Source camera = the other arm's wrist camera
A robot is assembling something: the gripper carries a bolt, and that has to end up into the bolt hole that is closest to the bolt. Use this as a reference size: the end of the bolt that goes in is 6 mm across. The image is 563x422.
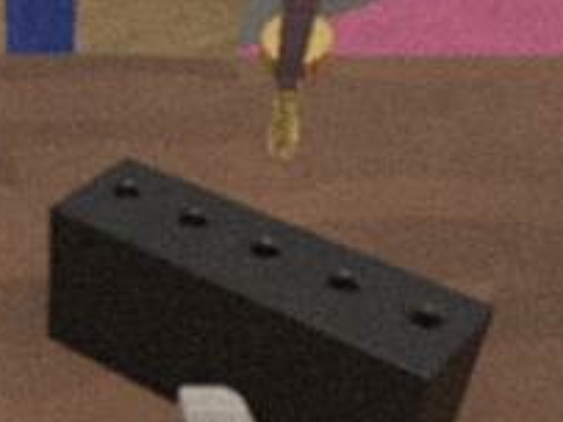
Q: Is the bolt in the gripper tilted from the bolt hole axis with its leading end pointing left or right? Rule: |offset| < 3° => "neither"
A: neither
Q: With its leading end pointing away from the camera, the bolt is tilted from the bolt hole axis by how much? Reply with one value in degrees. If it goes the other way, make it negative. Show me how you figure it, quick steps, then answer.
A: If it were straight, the bolt would be seen about 61° from end-on
It's seen about 39° from end-on
Its back end leans 61 - 39 = 22° closer to the camera, so its leading end points farther from the camera
Answer: 22
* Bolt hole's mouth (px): (266, 248)
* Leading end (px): (281, 148)
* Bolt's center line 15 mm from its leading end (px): (287, 105)
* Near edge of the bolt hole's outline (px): (264, 256)
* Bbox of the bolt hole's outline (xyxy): [251, 240, 281, 257]
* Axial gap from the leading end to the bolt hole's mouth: 27.6 mm
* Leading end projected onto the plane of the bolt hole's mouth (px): (264, 246)
